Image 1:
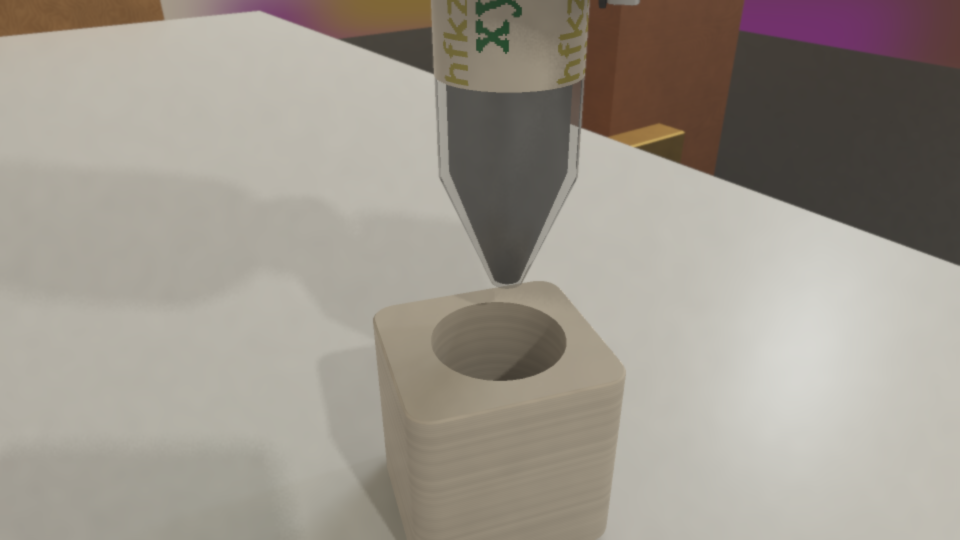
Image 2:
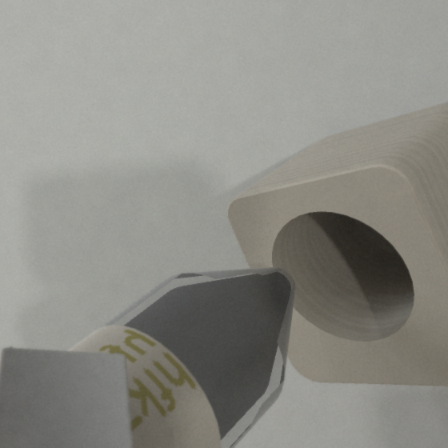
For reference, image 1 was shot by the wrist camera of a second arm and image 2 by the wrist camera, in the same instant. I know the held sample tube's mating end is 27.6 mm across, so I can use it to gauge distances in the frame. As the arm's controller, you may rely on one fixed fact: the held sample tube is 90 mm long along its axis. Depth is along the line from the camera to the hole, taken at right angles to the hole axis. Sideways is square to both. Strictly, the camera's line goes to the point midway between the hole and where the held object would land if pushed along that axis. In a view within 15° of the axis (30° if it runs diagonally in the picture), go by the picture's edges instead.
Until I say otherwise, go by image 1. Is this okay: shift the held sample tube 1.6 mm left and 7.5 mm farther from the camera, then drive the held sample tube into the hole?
Not yet. That move goes the wrong way. Move the held sample tube 1.6 mm left and 7.5 mm closer to the camera. Then slide it straight in.
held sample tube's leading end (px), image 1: [506, 280]
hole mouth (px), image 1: [498, 338]
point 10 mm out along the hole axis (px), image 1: [499, 298]
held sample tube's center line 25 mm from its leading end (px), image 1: [508, 171]
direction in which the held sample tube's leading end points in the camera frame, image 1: [0.01, 0.87, 0.49]
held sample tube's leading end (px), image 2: [279, 282]
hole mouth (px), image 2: [337, 277]
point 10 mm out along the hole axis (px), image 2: [315, 298]
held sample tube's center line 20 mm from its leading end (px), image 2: [226, 330]
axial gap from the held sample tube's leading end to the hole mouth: 9.9 mm
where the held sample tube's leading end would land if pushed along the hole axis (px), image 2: [301, 262]
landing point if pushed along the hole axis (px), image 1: [506, 318]
